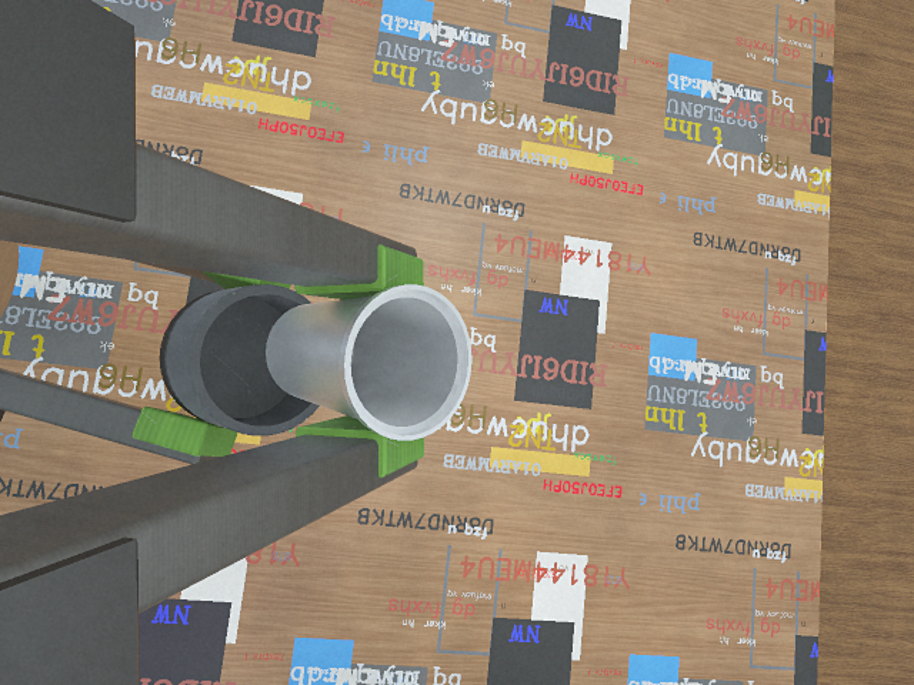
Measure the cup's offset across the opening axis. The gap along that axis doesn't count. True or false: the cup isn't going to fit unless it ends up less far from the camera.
True
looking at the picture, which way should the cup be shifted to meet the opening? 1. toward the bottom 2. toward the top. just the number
1
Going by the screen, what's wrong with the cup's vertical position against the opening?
It's high
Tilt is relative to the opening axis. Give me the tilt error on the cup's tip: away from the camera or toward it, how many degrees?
Away from the camera, 2°
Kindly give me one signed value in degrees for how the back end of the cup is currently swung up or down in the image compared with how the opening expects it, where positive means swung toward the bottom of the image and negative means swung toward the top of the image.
+2°
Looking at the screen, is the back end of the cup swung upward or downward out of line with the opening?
downward
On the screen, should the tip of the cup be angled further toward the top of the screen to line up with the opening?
No
